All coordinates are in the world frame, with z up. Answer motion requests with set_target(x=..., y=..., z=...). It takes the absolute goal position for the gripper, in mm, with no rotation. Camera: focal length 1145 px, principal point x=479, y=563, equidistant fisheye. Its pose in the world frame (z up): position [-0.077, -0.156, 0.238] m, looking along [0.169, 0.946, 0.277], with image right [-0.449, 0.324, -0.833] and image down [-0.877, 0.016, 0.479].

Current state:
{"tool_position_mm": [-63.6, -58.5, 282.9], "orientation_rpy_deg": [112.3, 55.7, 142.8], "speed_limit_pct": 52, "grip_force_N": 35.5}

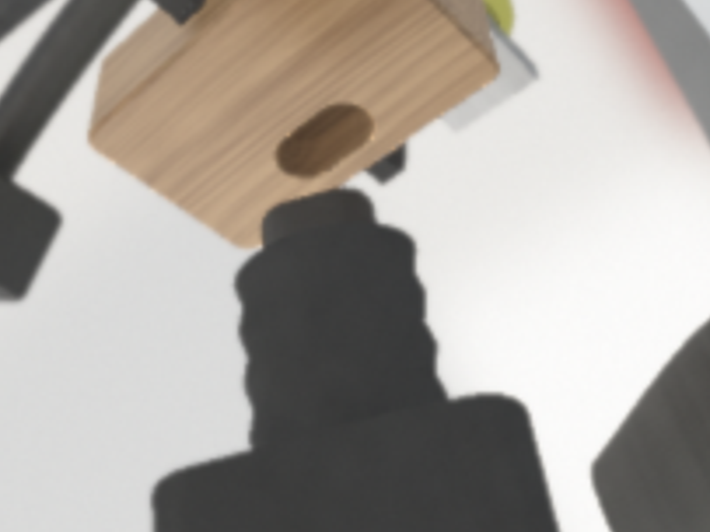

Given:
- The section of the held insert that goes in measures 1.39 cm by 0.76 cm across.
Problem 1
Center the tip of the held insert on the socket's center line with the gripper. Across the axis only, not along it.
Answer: set_target(x=-65.3, y=-54.5, z=283.9)

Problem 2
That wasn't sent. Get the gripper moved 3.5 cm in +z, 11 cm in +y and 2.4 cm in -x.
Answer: set_target(x=-87.6, y=51.5, z=317.9)
